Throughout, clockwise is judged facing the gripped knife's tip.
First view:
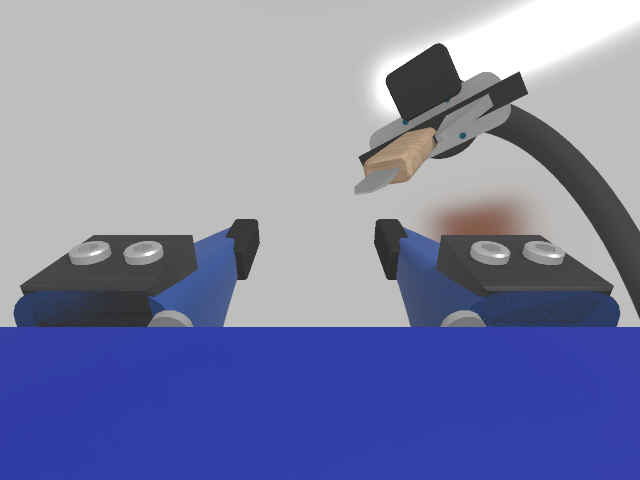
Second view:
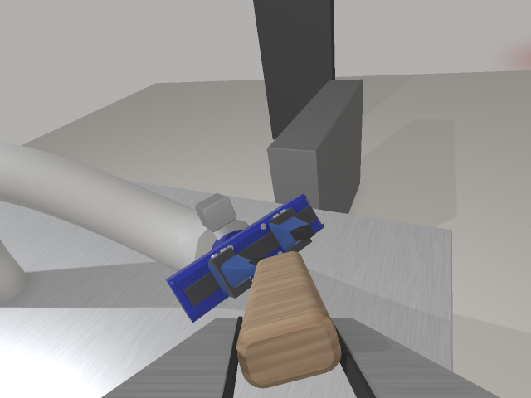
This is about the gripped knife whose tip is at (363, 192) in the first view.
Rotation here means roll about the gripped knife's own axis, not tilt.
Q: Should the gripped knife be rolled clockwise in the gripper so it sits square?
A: no

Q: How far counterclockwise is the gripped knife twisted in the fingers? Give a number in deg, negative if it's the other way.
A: -15.8
